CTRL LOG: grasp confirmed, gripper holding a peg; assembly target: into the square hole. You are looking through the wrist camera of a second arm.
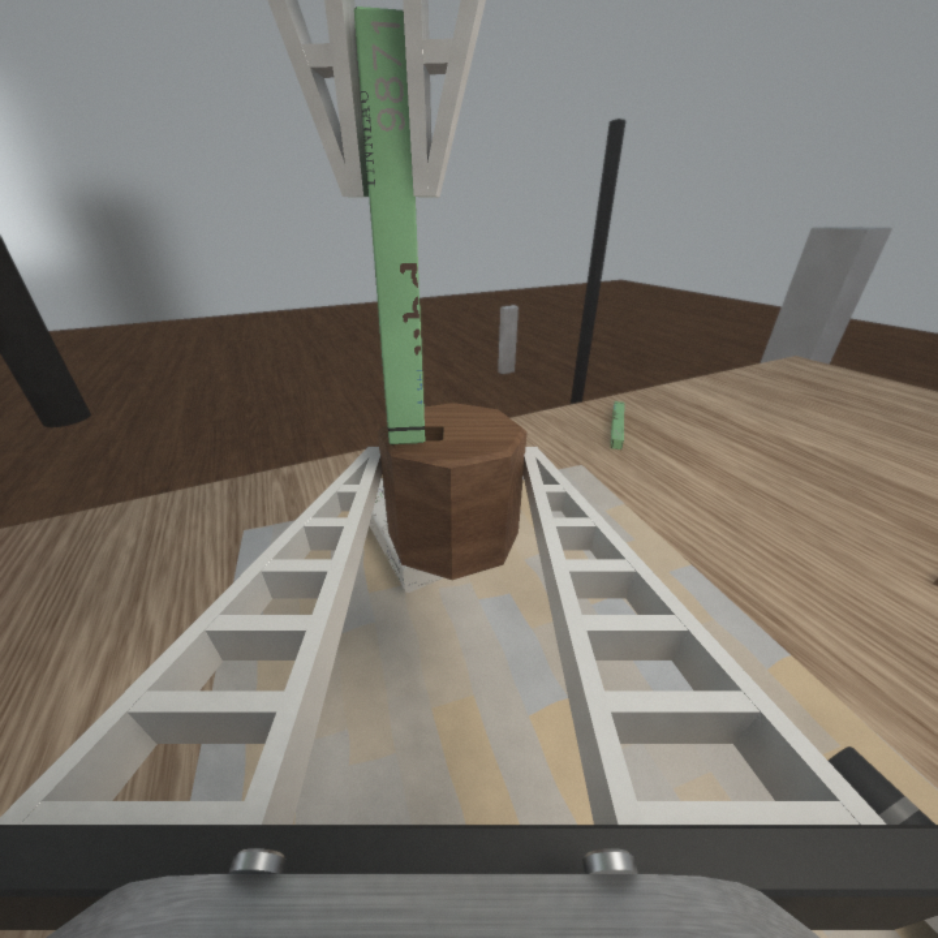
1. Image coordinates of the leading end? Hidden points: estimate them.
[406, 437]
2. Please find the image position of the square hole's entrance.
[426, 432]
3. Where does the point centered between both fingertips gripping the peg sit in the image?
[392, 196]
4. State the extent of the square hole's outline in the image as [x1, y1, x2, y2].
[406, 425, 443, 440]
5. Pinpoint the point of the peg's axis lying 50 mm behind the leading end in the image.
[394, 236]
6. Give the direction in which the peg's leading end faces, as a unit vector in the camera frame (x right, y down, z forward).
[0.00, 0.90, 0.43]
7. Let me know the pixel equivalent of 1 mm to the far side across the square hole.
1.4
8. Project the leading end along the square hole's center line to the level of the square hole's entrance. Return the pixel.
[407, 439]
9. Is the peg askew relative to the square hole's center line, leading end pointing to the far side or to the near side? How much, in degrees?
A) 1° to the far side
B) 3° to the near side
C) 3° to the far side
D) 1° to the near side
B
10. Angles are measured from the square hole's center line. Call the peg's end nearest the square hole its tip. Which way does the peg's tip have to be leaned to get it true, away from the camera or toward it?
Away
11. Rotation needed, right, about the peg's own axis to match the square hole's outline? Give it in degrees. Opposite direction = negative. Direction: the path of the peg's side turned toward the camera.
-8
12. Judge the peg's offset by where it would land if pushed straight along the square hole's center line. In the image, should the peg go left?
No
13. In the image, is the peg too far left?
Yes
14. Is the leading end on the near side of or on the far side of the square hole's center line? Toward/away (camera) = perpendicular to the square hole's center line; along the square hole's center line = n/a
near side
